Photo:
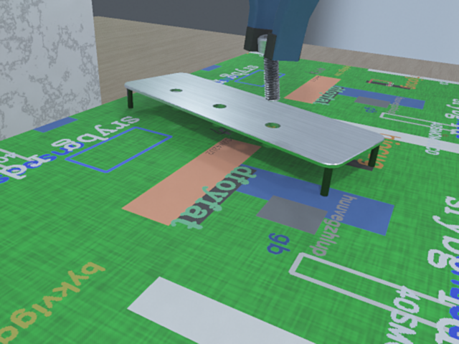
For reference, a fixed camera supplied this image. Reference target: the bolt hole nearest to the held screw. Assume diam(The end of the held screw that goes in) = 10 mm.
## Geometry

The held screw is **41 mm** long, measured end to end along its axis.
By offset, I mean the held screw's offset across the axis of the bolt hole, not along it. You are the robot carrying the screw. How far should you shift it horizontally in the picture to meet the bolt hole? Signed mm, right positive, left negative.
+2 mm
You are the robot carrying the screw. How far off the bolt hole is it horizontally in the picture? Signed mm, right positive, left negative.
-2 mm
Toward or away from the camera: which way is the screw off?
Toward the camera
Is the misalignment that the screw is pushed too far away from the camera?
No
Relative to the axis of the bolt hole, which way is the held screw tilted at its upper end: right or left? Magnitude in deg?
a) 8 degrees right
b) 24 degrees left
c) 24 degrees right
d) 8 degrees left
d
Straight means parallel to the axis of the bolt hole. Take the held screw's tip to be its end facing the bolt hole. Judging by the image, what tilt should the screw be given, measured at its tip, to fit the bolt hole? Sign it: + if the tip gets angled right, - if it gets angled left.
-8°
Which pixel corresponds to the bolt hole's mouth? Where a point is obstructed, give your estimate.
(272, 125)
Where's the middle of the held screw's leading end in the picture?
(272, 99)
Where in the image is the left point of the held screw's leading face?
(265, 99)
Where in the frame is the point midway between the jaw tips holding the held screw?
(270, 55)
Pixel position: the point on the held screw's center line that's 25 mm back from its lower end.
(271, 61)
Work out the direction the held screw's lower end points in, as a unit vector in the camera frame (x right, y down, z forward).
[0.09, 0.86, 0.50]
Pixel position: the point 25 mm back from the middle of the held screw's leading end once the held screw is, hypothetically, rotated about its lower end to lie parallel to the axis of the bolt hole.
(276, 61)
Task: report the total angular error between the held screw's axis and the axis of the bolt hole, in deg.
9 degrees
